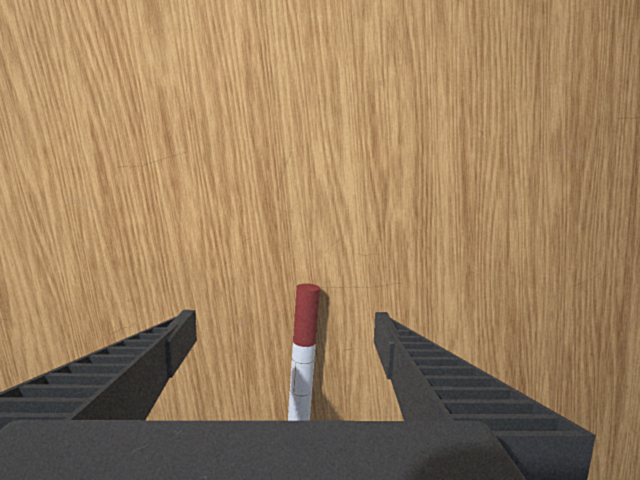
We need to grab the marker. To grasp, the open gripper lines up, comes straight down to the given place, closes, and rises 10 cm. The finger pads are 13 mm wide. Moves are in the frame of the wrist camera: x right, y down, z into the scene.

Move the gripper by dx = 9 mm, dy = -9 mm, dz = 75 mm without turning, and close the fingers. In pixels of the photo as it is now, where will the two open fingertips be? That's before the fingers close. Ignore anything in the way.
[247, 286] and [370, 287]

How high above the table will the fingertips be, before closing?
8 mm

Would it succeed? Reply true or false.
true
